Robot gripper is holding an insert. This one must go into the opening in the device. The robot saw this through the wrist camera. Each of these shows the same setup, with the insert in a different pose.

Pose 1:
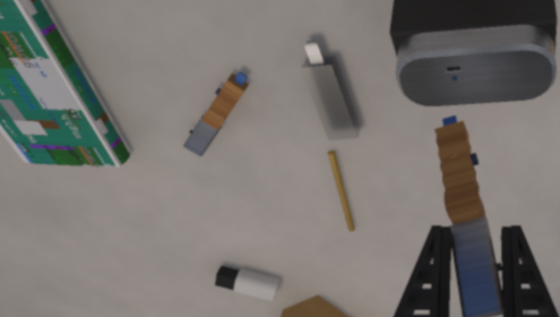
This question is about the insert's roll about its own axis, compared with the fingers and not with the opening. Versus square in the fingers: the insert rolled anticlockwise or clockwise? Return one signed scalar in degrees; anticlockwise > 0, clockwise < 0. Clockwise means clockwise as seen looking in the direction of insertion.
+13

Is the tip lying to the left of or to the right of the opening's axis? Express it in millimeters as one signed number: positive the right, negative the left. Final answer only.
-0.7

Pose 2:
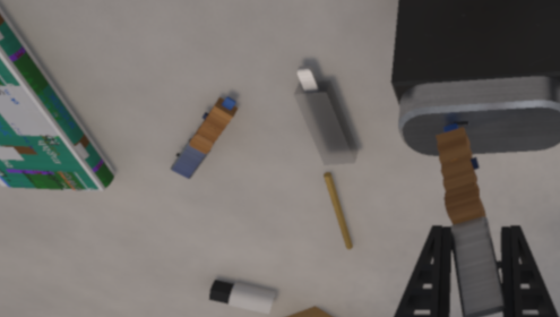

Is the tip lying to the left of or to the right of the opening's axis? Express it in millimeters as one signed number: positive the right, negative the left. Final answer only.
-3.4

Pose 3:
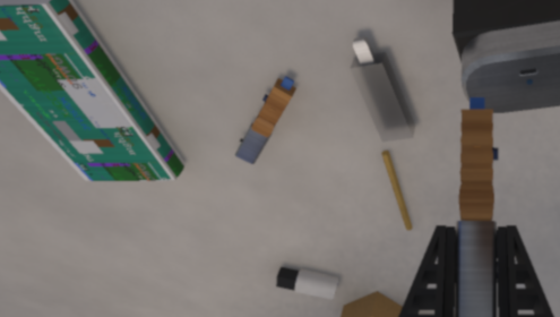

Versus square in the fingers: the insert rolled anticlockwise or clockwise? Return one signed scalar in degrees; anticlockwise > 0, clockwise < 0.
0

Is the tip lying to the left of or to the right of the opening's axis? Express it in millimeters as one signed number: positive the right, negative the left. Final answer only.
-15.7
